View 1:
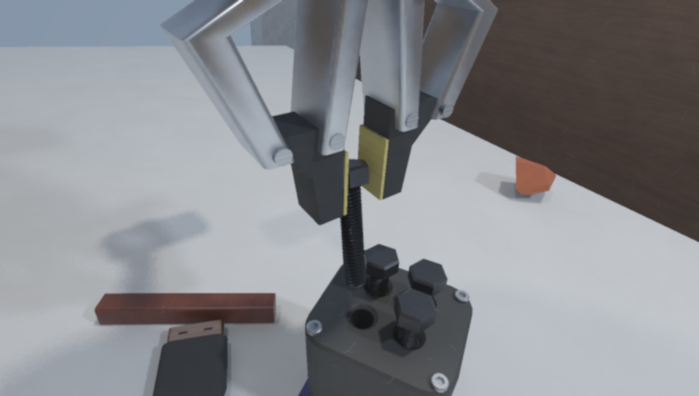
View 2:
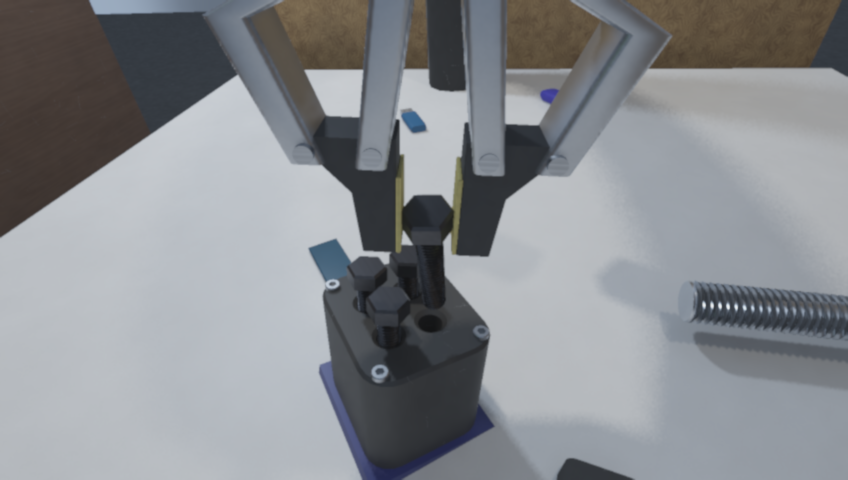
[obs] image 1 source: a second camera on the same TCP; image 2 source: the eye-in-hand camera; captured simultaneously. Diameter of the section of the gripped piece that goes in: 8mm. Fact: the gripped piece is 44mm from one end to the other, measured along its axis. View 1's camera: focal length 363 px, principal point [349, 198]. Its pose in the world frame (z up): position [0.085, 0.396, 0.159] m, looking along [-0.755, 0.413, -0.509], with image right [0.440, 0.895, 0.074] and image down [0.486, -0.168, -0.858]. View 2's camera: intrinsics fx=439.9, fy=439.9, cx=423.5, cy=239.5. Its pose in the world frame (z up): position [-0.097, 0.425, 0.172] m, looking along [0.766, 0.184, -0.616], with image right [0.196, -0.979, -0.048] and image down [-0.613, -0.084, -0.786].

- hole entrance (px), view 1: [362, 316]
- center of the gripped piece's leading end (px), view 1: [355, 282]
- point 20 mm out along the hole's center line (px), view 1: [365, 279]
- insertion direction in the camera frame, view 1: [-0.03, 0.81, 0.58]
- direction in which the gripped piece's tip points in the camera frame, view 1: [0.06, 0.94, 0.33]
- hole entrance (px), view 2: [430, 320]
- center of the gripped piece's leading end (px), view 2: [434, 299]
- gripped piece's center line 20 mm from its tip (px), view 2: [431, 264]
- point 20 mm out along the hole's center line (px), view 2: [433, 277]
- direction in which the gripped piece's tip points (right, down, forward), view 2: [0.06, 0.62, 0.78]
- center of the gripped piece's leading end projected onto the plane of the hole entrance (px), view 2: [432, 330]
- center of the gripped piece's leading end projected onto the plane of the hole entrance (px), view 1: [353, 308]
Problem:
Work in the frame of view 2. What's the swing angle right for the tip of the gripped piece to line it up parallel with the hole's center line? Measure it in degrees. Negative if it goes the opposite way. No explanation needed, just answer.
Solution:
-4
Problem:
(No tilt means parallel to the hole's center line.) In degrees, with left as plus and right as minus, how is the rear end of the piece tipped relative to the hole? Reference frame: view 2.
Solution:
+4°
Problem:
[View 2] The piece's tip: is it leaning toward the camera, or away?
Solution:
away
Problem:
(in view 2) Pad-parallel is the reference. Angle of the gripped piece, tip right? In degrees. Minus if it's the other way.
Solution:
5
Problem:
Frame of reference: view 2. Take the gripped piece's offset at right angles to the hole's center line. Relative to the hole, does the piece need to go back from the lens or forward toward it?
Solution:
Back from the lens, 4.8 mm.
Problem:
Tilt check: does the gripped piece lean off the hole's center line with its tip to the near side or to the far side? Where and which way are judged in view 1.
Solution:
near side
